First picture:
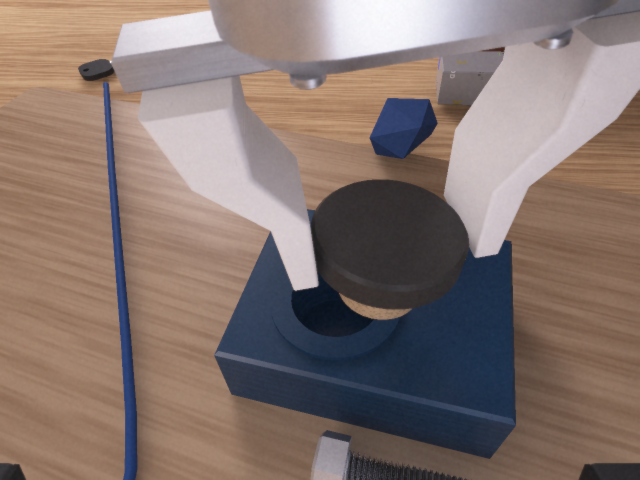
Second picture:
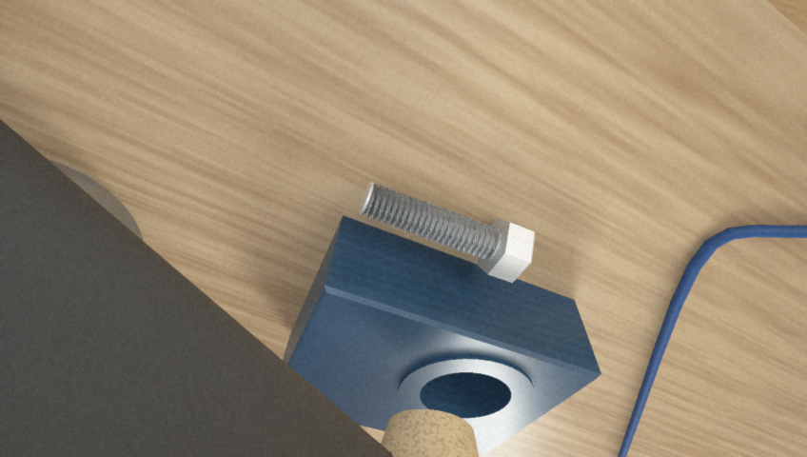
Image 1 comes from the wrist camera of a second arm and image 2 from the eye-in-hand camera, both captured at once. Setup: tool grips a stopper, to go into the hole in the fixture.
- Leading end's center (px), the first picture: (378, 284)
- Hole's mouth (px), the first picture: (335, 297)
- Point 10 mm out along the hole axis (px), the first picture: (335, 278)
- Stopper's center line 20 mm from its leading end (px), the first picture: (387, 235)
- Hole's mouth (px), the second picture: (465, 396)
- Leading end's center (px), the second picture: (430, 429)
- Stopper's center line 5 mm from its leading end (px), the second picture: (429, 448)
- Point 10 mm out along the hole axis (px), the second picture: (467, 429)
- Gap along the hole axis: 14 mm
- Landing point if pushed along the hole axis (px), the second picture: (430, 382)
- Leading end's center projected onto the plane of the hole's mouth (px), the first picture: (375, 311)
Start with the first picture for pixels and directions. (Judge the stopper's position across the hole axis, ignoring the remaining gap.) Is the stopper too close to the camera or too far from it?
Too close
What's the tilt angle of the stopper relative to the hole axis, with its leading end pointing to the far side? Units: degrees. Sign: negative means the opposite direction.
-2.5
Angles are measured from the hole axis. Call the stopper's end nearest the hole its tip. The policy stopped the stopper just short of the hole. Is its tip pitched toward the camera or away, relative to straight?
Its tip is pitched toward the camera.
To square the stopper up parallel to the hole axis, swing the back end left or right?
Left
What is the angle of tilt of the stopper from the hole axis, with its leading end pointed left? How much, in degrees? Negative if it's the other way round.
3.7
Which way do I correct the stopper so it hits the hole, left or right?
left
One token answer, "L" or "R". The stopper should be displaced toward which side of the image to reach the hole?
L
